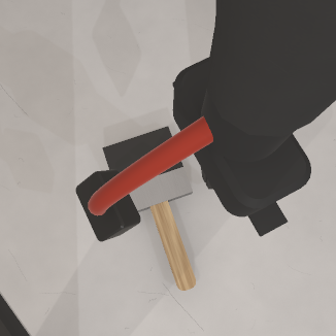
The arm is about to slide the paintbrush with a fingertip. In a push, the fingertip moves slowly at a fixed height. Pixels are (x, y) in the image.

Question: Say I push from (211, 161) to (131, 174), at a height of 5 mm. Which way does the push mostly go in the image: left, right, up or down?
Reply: left

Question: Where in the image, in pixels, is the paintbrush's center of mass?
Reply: (154, 192)

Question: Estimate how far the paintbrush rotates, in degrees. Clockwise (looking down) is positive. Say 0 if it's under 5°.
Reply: -34
